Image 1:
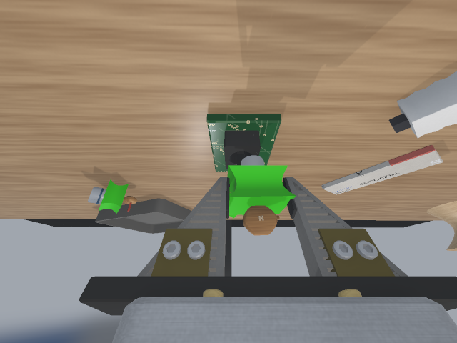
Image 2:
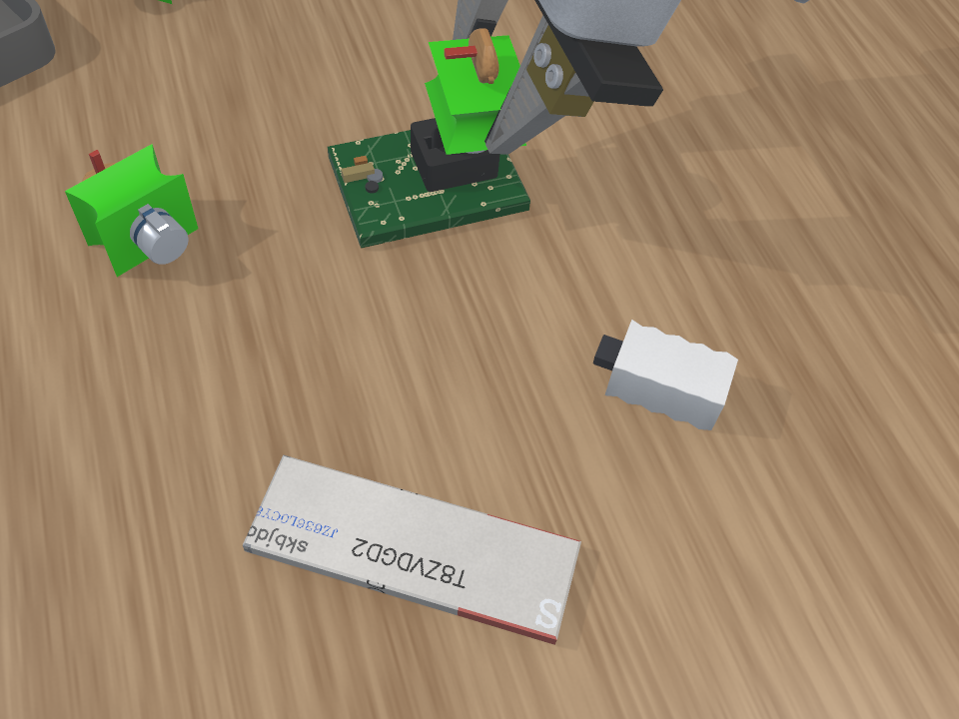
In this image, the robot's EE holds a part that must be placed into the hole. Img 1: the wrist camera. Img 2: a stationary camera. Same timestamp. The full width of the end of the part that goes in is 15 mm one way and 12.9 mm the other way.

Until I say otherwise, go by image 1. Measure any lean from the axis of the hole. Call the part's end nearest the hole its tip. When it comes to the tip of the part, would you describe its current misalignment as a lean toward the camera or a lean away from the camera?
Away

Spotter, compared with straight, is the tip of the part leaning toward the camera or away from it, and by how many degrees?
Away from the camera, 2°

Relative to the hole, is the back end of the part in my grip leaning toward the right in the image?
Yes

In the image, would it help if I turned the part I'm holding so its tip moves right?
Yes

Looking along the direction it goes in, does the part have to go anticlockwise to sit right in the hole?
Yes

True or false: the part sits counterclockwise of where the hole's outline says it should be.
False.

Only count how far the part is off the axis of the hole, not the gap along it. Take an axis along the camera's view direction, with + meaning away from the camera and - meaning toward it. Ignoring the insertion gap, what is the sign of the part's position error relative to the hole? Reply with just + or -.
-

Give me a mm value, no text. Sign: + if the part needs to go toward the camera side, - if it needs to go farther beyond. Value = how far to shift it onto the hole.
-3

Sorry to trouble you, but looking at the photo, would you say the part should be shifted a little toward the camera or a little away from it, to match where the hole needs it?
away

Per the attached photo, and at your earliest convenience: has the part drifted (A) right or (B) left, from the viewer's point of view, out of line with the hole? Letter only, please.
A

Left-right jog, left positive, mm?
6 mm
